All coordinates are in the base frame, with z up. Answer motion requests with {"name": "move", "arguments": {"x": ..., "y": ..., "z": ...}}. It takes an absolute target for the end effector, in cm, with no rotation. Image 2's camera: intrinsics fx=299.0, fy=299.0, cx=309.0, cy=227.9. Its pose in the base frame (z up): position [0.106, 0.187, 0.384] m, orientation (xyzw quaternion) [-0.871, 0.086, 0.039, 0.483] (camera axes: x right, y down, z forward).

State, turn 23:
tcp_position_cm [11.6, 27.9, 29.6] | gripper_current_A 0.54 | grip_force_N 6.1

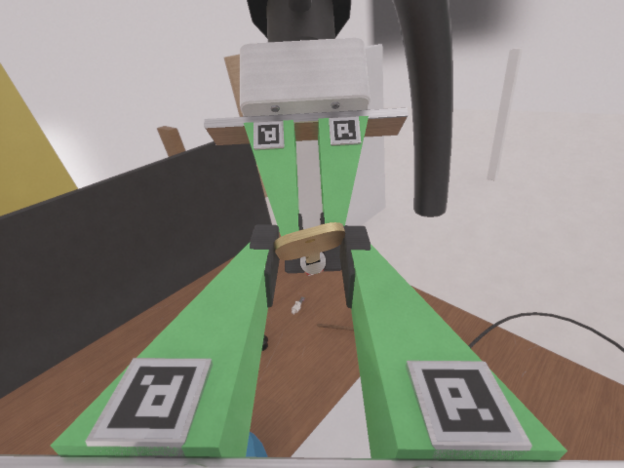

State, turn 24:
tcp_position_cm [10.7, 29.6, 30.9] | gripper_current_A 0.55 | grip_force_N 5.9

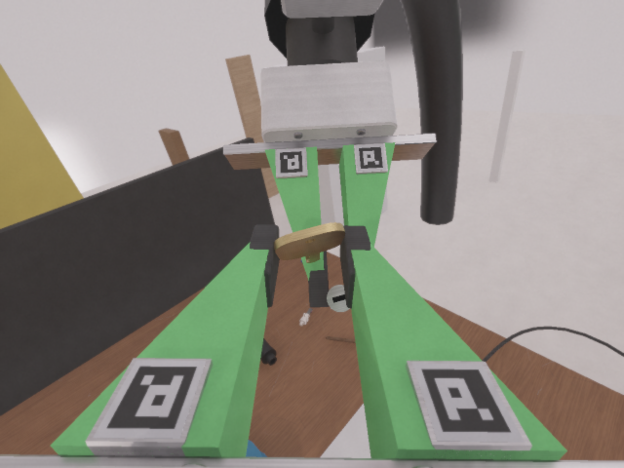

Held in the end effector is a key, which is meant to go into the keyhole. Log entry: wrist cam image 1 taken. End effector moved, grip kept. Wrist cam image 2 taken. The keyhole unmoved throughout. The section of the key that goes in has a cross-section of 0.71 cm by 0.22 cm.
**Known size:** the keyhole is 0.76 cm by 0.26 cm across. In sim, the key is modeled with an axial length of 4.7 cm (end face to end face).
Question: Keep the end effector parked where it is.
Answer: {"name": "move", "arguments": {"x": 10.7, "y": 29.6, "z": 30.9}}
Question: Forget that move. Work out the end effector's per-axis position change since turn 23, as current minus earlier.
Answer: [-0.9, 1.7, 1.3]
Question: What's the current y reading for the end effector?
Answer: 29.6 cm
